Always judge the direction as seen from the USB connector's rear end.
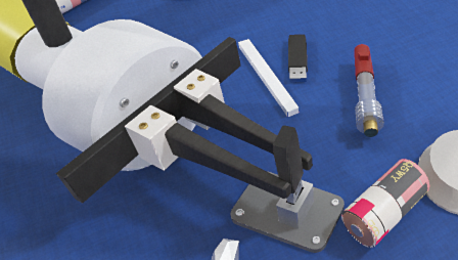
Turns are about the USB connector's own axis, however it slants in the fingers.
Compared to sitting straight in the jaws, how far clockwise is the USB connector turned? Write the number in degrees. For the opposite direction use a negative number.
-13.9

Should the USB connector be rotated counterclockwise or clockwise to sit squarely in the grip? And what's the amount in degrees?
13.9° clockwise
